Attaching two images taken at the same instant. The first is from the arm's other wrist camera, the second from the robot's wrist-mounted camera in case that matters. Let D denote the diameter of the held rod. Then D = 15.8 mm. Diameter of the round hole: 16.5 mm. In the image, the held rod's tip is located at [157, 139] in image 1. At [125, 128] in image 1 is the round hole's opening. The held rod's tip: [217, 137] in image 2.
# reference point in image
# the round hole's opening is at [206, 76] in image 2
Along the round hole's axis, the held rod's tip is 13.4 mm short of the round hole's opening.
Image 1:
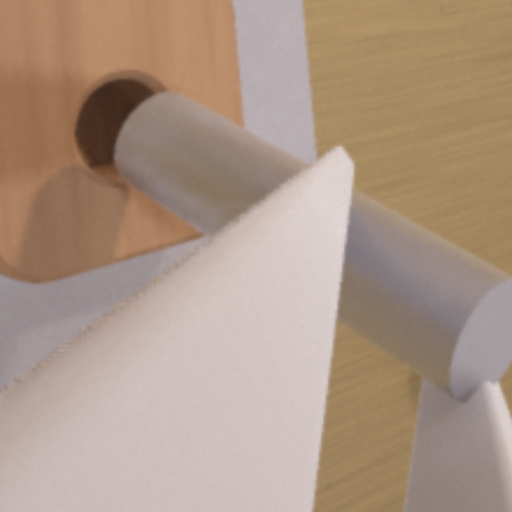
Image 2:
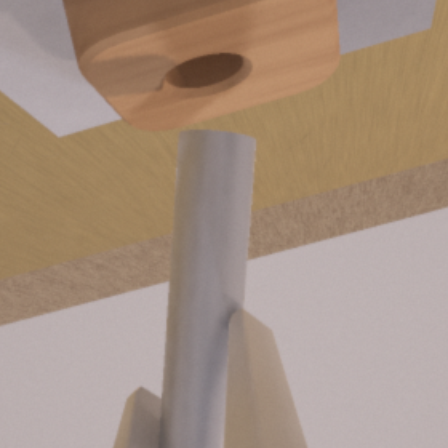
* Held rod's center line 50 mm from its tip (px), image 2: [200, 380]
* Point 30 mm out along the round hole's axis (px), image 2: [241, 216]
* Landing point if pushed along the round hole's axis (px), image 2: [202, 74]

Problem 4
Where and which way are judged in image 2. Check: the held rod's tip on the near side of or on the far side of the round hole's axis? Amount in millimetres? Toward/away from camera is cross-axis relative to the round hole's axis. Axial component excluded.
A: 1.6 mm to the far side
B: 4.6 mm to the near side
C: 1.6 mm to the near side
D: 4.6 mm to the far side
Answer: C

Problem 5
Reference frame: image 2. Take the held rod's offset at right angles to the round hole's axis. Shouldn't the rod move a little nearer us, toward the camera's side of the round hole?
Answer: No
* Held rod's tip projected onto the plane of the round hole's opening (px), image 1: [116, 134]

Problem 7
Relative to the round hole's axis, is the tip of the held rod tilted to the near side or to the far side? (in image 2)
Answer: Near side

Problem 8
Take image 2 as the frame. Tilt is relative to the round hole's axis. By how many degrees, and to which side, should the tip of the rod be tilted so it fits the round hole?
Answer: 18° to the left

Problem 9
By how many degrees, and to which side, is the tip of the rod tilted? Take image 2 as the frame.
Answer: 18° to the right
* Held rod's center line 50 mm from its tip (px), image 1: [389, 279]
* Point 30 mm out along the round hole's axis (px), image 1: [223, 140]

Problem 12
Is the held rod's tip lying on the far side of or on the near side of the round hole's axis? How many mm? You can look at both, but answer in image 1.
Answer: Near side, 1.4 mm

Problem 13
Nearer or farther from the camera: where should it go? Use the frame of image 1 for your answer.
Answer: farther
